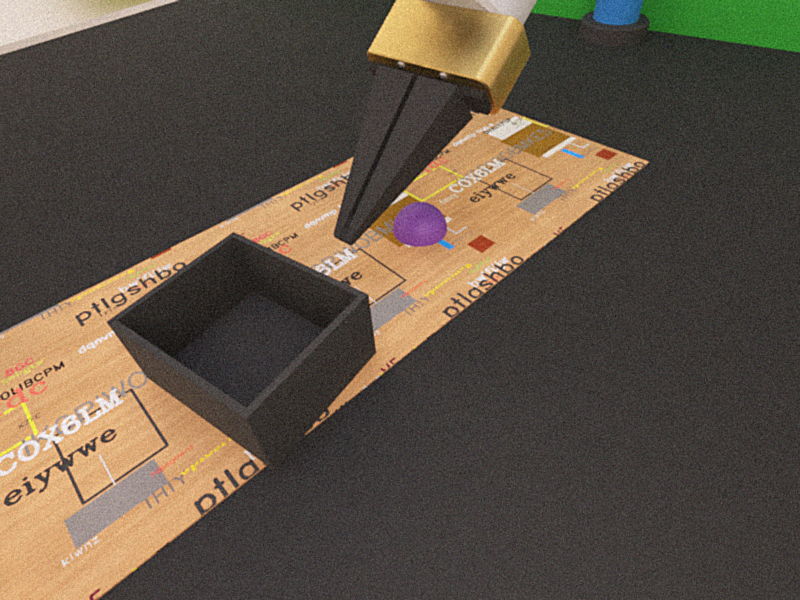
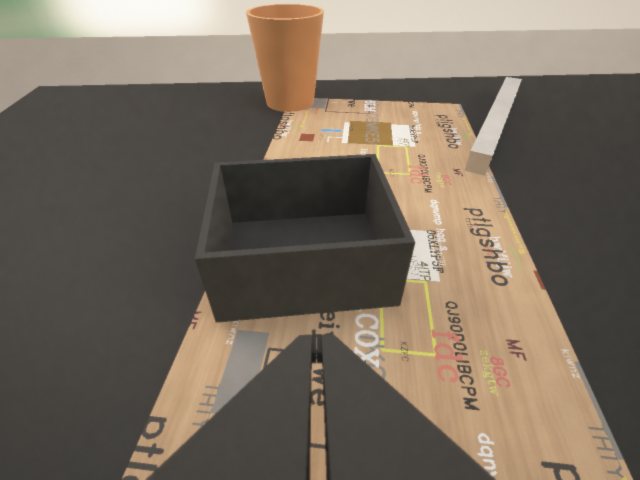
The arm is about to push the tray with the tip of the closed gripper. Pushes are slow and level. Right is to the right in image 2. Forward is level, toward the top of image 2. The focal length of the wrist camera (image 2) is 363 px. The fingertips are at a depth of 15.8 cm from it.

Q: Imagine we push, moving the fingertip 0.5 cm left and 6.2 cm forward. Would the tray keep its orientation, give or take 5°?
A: Yes.

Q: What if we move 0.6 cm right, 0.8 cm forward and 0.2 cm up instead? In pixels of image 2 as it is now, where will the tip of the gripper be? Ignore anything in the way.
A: (330, 321)

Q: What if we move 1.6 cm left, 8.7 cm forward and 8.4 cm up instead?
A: (282, 70)

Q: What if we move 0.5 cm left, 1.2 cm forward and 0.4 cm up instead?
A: (306, 309)

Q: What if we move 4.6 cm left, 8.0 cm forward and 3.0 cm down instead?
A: (247, 258)
